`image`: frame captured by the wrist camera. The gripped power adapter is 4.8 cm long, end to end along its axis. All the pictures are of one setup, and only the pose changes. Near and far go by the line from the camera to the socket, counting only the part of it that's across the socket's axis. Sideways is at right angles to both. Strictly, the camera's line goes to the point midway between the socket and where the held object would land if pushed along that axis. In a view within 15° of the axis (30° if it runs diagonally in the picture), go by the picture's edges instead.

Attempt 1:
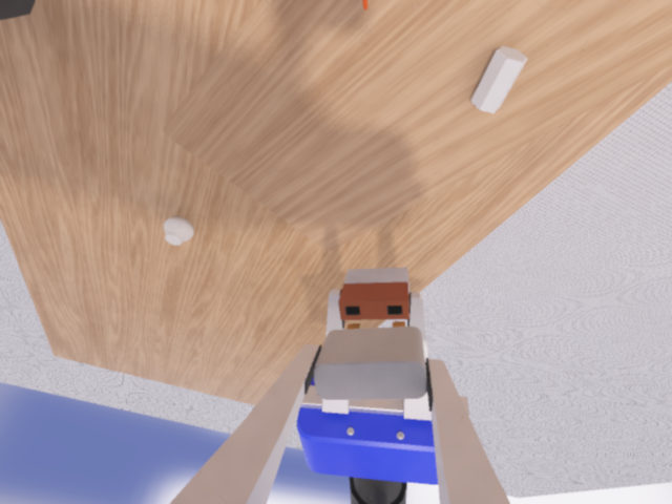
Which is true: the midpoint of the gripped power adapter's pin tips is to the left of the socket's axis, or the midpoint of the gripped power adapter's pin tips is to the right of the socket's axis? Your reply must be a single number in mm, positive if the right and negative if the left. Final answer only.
2.7
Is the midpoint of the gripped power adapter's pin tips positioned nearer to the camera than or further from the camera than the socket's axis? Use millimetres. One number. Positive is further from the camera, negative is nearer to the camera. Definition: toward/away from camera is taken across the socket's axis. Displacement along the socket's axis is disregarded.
1.8
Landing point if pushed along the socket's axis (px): (378, 314)

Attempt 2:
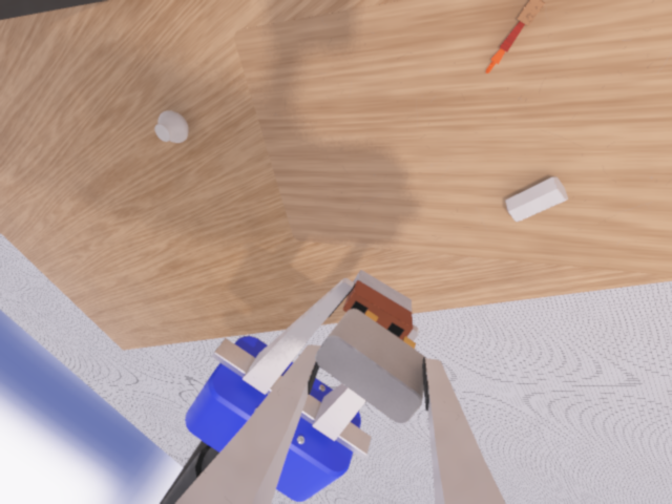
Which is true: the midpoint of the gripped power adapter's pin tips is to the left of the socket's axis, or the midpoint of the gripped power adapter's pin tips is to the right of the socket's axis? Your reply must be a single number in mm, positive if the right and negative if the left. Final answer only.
6.7
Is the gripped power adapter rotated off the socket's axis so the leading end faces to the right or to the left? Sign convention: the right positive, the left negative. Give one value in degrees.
9
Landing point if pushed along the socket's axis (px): (390, 320)

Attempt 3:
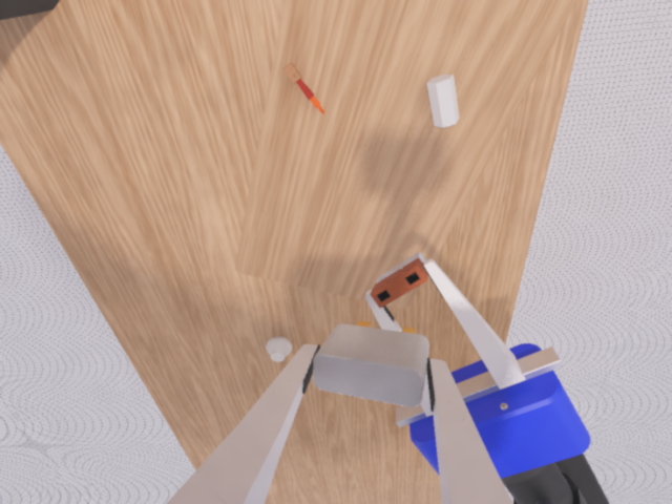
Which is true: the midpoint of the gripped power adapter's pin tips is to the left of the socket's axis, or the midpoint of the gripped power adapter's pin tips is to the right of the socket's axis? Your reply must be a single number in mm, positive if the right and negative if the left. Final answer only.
1.5
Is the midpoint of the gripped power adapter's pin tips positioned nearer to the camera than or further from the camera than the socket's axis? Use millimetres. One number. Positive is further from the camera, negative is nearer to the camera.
2.5
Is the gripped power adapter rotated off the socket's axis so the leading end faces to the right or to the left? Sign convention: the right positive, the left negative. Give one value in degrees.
2
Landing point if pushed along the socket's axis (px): (399, 291)

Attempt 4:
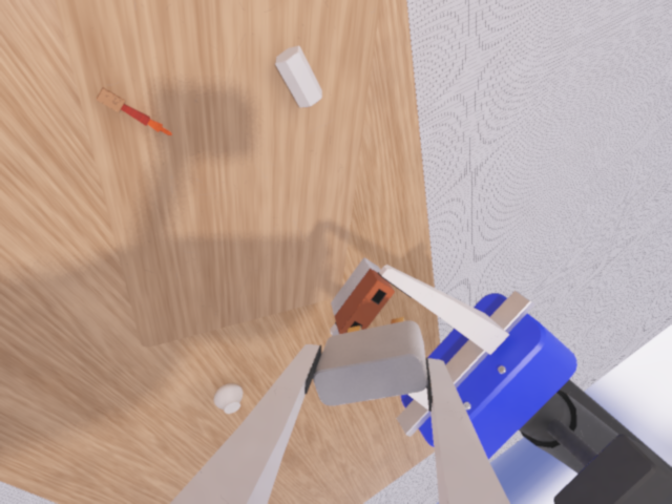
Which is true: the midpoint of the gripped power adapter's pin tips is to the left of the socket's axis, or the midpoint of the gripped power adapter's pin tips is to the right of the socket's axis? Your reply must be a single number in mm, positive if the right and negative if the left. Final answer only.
2.0
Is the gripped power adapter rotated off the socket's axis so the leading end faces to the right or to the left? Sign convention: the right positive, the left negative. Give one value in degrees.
14
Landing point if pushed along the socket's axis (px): (370, 312)

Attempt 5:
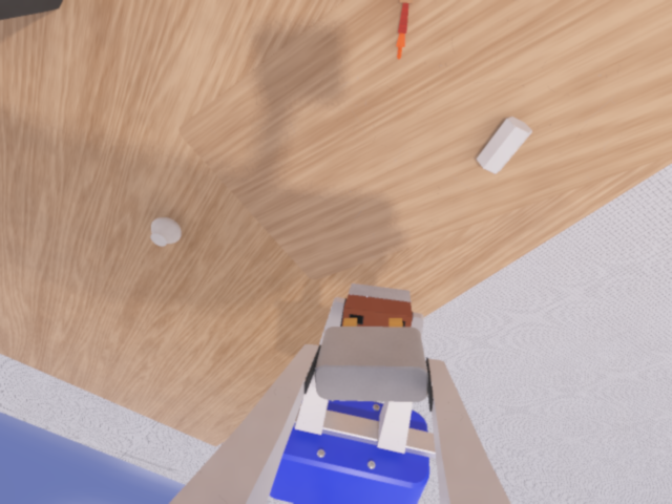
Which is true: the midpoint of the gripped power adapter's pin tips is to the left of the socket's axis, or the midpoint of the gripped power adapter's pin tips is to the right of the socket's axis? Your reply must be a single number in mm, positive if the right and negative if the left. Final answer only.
-2.0
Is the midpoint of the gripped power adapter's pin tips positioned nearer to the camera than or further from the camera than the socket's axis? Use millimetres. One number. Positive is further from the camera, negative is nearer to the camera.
-6.2
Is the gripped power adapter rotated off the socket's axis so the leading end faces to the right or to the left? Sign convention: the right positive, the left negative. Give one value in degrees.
-2
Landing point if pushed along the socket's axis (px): (374, 311)

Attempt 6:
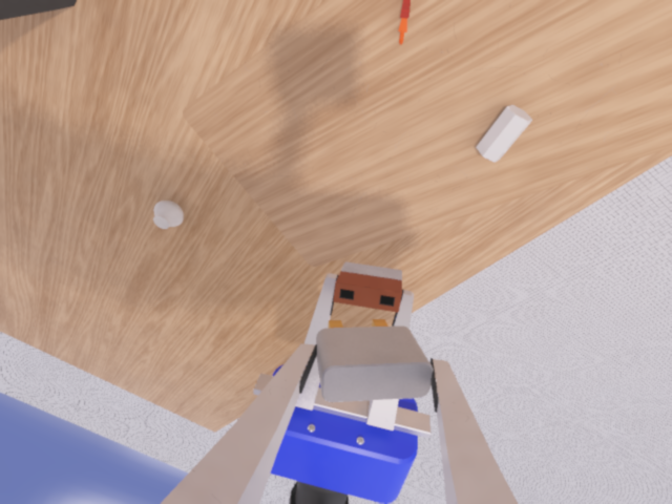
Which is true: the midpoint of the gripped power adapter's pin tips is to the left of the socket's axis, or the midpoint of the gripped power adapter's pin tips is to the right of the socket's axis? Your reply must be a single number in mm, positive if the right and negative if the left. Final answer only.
-2.2
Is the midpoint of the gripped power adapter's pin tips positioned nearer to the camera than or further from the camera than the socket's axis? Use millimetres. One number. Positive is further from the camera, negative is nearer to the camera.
6.0
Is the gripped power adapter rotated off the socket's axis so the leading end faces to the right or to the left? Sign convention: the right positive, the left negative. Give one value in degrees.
-17
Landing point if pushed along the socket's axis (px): (360, 306)

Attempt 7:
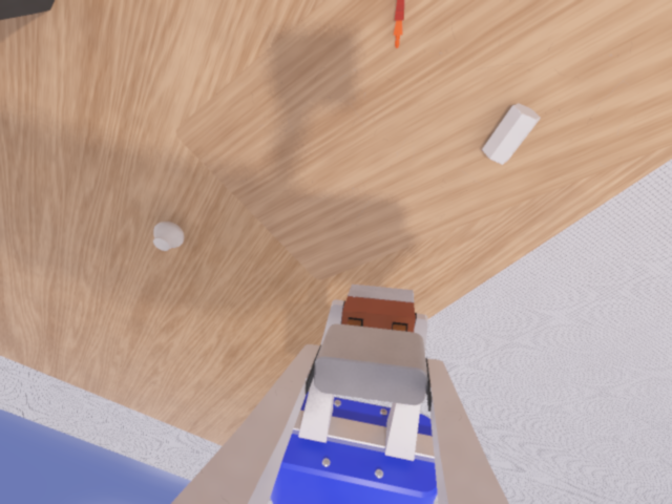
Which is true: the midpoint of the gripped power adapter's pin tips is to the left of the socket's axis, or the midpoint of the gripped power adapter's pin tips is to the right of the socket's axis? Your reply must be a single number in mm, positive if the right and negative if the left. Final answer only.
-0.3
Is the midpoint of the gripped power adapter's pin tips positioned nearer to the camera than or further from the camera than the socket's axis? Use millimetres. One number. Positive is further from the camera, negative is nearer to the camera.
0.1
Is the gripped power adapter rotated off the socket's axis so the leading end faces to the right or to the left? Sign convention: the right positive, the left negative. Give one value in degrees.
0
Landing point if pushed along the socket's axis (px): (376, 325)

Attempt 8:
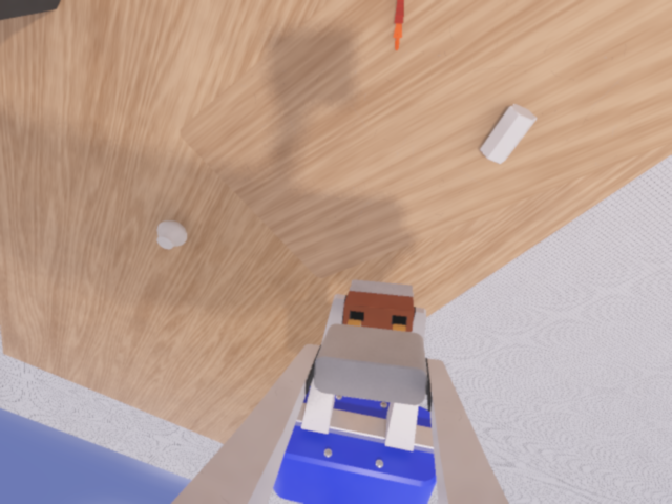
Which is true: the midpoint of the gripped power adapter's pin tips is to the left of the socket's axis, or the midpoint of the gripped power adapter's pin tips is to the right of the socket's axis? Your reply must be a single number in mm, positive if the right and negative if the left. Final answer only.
0.0
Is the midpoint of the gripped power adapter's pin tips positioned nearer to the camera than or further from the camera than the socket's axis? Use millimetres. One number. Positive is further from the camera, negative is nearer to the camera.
0.0
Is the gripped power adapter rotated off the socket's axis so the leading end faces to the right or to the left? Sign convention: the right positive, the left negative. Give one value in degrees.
0
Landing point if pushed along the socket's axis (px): (377, 318)
